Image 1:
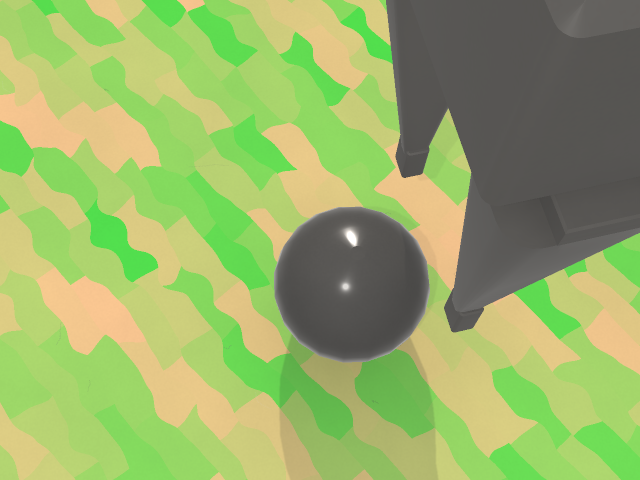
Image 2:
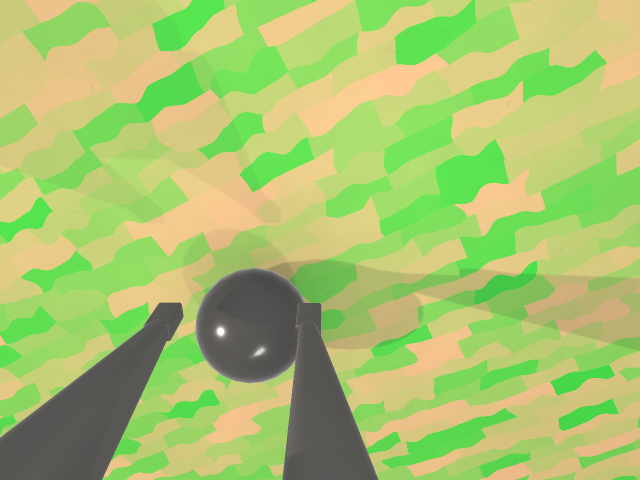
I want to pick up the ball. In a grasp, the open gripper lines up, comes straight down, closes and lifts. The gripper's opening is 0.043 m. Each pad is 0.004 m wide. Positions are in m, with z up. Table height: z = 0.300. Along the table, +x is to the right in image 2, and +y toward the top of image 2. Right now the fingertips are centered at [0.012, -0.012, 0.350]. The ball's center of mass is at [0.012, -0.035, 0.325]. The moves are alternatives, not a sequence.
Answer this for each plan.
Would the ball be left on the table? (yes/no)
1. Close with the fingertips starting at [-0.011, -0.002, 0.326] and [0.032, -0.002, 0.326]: yes
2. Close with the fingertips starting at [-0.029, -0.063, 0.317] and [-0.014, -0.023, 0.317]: yes
